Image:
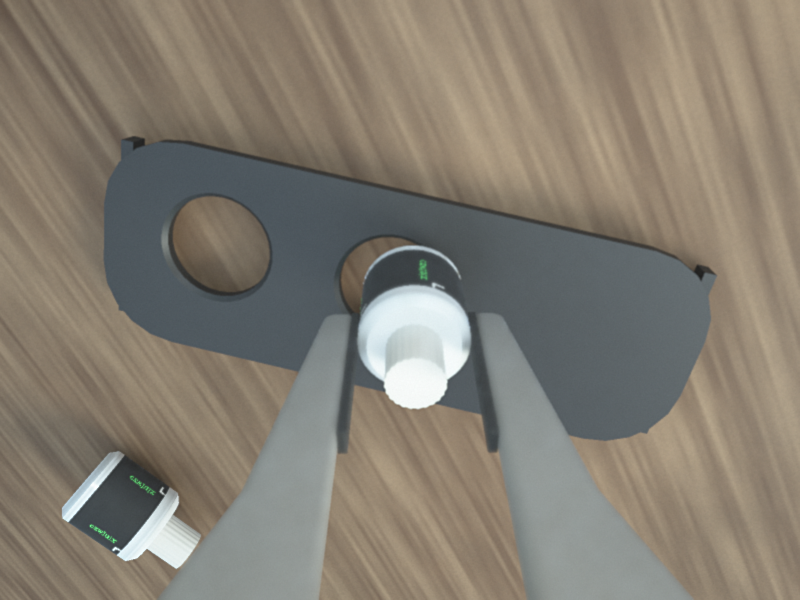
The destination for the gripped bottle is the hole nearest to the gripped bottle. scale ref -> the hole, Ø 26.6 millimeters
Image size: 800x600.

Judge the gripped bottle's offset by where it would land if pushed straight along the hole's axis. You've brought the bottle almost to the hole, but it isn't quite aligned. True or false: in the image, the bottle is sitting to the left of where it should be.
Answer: False
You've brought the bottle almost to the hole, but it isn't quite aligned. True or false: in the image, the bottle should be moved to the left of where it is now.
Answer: True
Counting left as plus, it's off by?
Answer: -5.0 mm
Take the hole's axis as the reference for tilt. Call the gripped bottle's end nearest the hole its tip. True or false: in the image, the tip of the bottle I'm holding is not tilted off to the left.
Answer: False
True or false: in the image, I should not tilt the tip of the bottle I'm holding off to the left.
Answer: True
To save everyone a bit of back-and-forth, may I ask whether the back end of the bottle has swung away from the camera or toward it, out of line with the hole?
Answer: Away
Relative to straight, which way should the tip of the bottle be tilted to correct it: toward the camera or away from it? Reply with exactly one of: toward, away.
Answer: away
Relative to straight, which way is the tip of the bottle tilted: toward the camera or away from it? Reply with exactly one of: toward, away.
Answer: toward
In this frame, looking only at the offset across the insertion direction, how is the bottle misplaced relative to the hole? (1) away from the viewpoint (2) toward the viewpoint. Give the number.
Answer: 2
